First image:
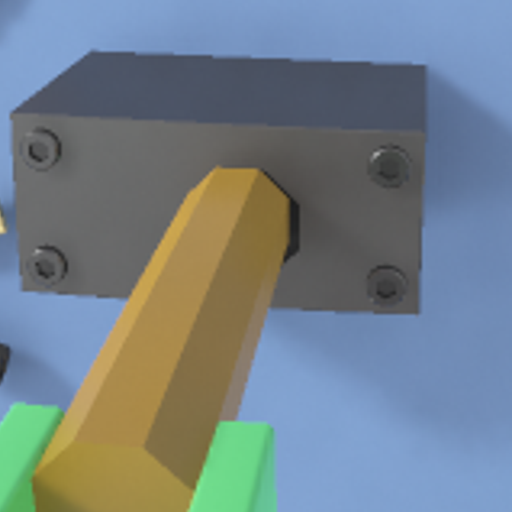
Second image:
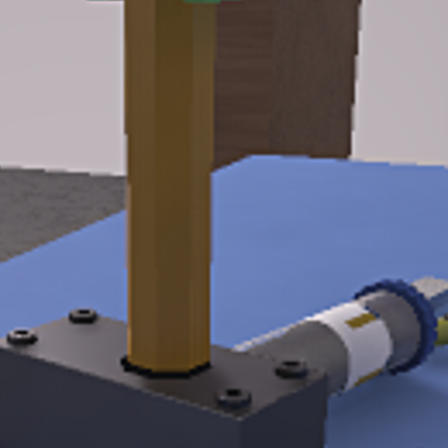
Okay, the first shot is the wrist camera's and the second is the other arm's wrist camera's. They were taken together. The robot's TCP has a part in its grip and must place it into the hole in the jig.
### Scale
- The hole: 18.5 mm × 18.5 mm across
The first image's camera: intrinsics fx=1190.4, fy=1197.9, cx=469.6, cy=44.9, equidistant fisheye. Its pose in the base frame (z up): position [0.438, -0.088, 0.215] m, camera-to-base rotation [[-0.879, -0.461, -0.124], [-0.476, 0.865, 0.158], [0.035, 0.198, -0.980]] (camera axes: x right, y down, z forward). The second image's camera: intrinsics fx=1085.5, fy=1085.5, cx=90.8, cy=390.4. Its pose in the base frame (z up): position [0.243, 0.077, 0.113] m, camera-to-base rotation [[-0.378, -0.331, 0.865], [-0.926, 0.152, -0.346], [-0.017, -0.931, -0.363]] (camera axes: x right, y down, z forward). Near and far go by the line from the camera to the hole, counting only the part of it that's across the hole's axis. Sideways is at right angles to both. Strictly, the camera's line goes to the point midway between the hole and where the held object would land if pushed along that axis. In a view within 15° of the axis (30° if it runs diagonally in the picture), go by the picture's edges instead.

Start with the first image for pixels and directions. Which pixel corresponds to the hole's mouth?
[242, 224]
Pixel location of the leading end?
[238, 217]
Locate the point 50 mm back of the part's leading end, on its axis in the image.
[178, 360]
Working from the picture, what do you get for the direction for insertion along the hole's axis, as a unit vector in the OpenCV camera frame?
[-0.03, -0.20, 0.98]
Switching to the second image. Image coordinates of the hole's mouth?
[165, 363]
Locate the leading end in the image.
[168, 356]
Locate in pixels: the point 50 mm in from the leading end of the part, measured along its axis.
[168, 110]
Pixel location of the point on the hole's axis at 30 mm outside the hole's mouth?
[166, 220]
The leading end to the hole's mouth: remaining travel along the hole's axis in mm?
0.9 mm
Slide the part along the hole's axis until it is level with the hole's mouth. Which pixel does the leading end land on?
[168, 360]
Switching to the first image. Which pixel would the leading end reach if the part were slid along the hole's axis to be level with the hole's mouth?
[239, 215]
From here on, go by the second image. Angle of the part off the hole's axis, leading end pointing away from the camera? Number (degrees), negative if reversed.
1
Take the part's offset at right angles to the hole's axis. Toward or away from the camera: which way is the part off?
Away from the camera
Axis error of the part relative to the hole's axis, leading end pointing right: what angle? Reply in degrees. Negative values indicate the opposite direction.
0
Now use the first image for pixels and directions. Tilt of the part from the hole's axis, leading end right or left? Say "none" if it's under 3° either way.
none
